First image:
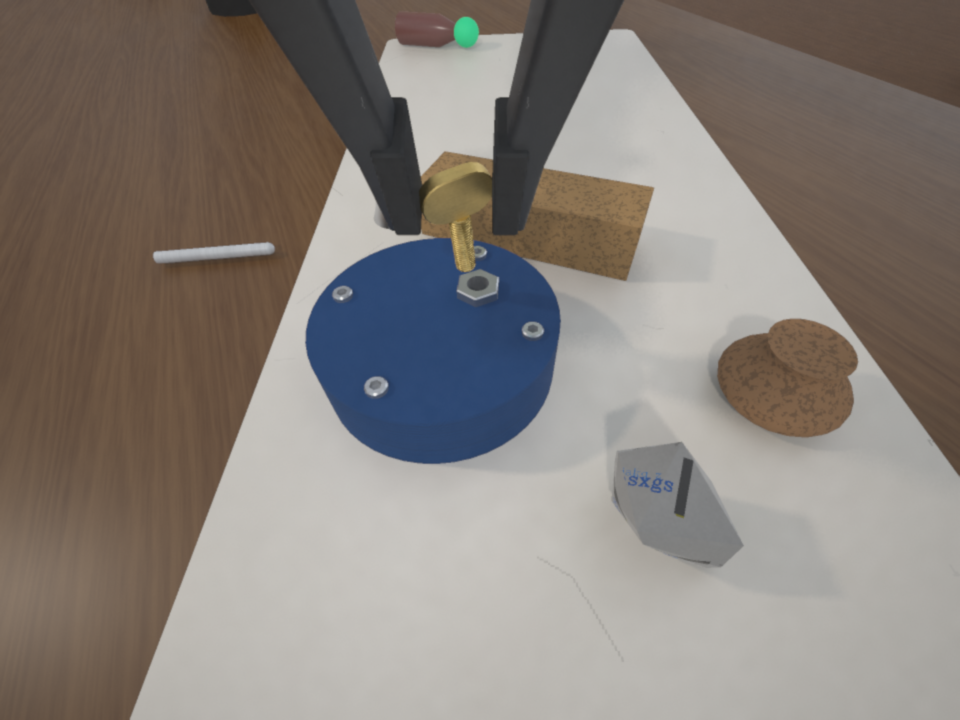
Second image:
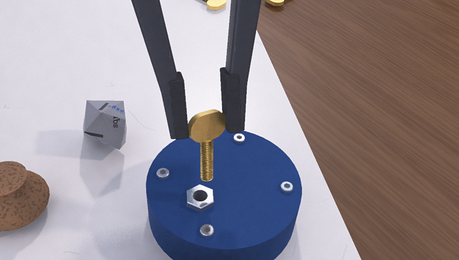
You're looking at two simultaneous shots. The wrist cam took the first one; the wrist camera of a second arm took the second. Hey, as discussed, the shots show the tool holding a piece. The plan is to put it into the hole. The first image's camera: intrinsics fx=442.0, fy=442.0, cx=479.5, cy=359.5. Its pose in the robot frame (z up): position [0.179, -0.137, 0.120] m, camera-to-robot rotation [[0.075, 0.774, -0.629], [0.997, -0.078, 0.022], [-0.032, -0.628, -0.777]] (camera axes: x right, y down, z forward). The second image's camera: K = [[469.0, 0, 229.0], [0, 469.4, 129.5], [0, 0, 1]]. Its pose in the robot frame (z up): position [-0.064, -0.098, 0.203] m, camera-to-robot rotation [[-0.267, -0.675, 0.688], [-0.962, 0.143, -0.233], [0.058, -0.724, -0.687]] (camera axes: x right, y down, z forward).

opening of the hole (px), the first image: (477, 283)
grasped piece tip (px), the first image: (465, 264)
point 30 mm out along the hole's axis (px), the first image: (473, 196)
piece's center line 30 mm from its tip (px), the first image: (455, 187)
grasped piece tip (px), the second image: (206, 178)
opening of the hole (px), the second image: (200, 195)
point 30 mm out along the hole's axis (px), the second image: (201, 151)
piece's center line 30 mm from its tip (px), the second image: (206, 120)
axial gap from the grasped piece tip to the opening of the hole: 9.5 mm
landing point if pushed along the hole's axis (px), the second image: (206, 191)
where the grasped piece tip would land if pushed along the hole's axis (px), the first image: (467, 288)
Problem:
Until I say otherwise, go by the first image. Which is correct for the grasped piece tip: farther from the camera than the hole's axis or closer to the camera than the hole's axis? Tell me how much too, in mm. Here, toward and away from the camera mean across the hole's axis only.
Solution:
closer, 2.2 mm
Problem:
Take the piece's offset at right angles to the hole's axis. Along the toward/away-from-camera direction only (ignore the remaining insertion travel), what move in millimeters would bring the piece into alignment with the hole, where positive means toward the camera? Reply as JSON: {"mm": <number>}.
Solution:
{"mm": -2.2}
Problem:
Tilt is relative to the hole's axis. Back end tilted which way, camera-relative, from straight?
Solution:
Toward the camera.
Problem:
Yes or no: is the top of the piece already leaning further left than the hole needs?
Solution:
yes
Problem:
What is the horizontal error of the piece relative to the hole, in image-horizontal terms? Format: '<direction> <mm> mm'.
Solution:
left 3.3 mm
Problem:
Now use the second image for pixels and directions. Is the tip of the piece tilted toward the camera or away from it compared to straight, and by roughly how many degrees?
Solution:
Toward the camera, 15°
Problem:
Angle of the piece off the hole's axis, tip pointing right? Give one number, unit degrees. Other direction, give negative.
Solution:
2
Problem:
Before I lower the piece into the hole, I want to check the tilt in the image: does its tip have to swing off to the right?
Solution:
No
